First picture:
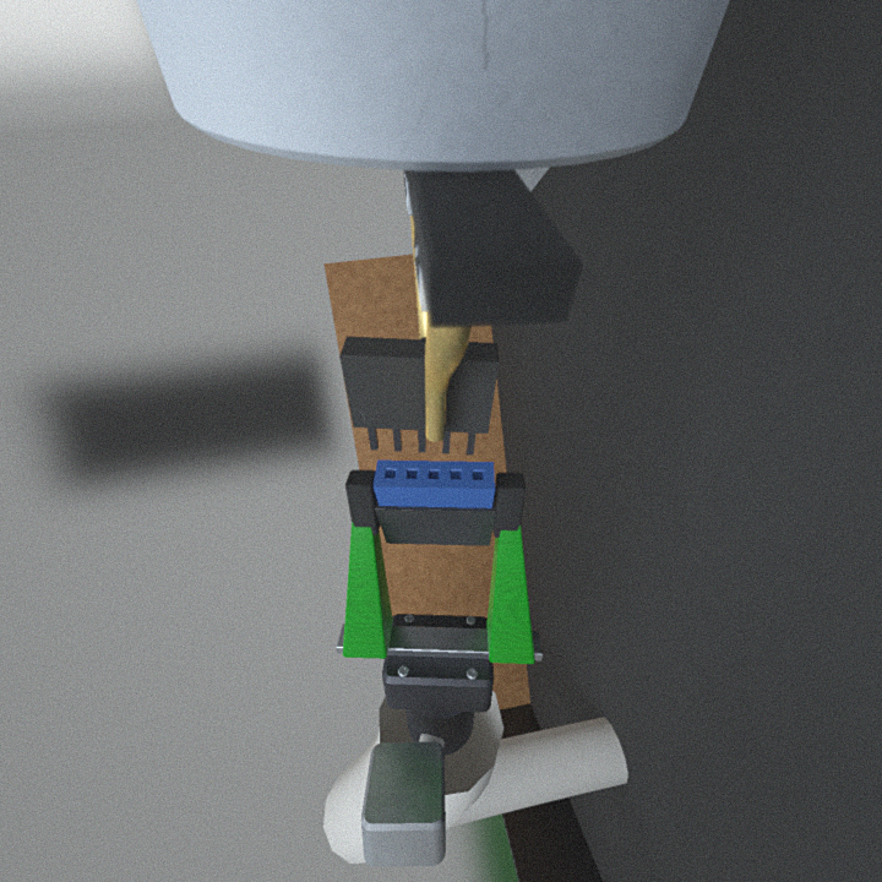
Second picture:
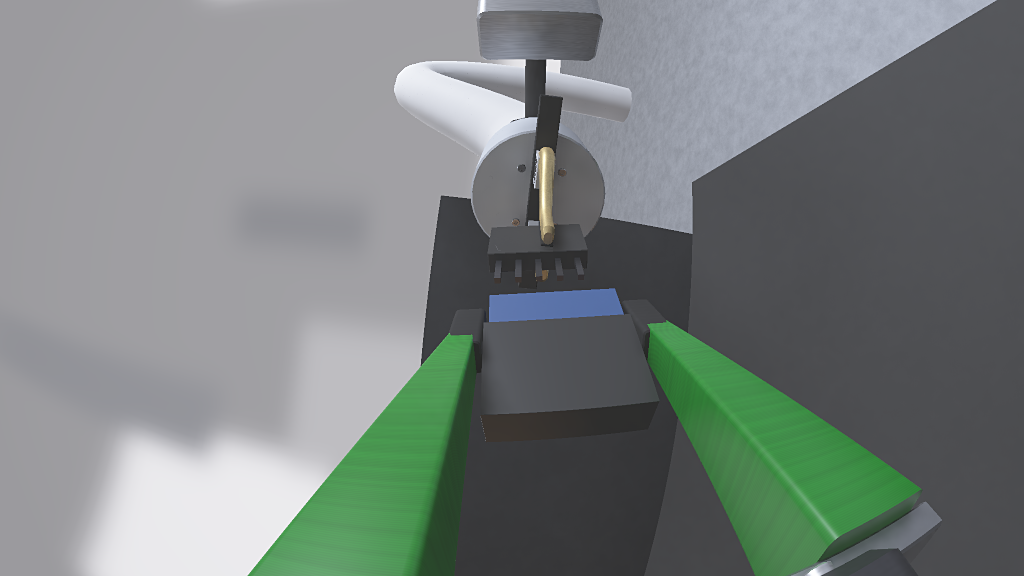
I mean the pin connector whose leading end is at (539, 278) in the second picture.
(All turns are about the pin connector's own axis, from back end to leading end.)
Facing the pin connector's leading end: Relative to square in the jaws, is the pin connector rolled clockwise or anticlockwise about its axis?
Anticlockwise
